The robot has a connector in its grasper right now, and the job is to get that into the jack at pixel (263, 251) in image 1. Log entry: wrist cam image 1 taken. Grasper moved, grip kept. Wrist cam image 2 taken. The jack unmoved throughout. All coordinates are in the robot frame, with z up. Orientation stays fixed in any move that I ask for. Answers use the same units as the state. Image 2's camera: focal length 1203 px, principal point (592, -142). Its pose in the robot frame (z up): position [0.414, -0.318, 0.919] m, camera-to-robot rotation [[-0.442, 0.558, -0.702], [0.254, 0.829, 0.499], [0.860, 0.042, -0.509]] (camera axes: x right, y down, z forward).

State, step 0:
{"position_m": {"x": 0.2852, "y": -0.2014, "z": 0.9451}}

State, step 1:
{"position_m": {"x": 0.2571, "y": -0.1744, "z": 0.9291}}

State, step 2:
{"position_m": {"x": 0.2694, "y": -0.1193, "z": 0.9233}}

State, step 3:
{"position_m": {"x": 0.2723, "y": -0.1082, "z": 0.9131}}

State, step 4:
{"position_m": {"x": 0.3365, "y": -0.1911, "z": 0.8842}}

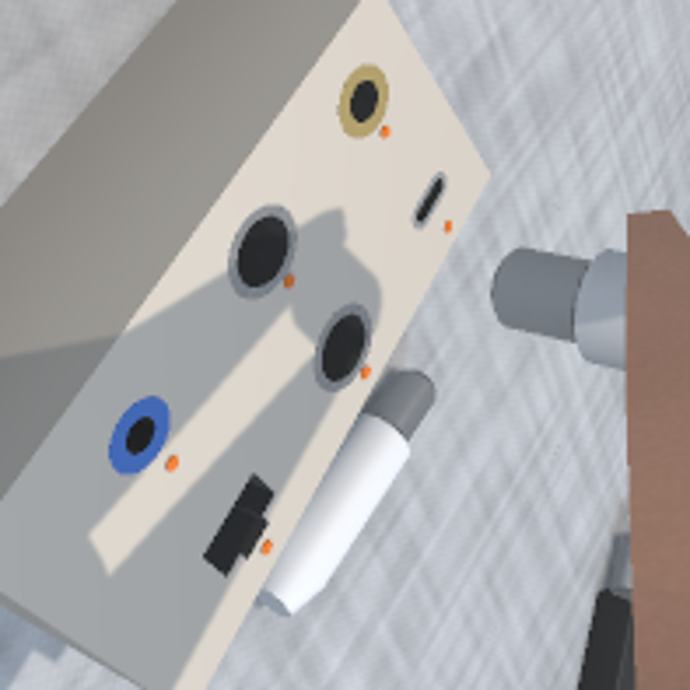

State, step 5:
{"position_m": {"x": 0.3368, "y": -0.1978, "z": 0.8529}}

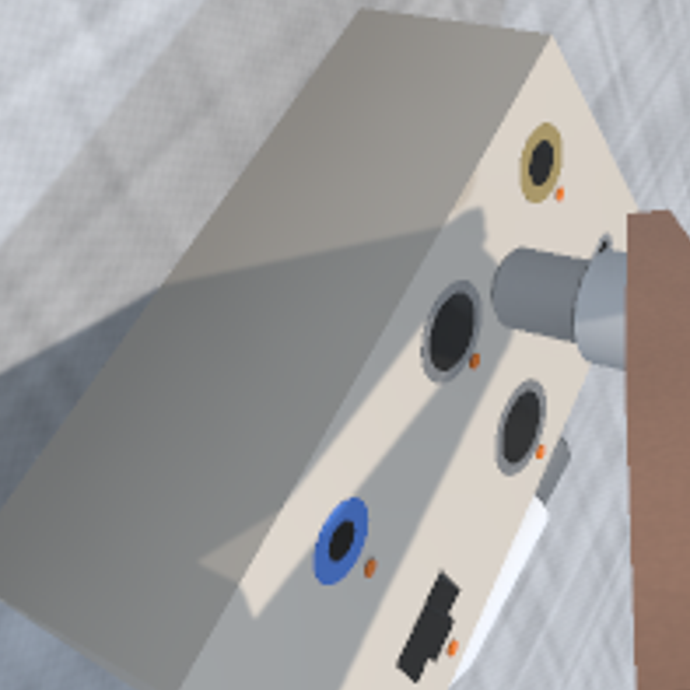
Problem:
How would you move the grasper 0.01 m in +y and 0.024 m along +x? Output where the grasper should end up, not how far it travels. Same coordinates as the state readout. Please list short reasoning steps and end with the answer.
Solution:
Now at {"x": 0.3368, "y": -0.1978, "z": 0.8529}
Move by {"x": 0.0240, "y": 0.0100, "z": 0.0000}
x: 0.3368 + 0.0240 = 0.3608
y: -0.1978 + 0.0100 = -0.1878
z: 0.8529 + 0.0000 = 0.8529
So: {"x": 0.3608, "y": -0.1878, "z": 0.8529}
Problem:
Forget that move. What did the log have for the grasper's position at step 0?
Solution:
{"x": 0.2852, "y": -0.2014, "z": 0.9451}
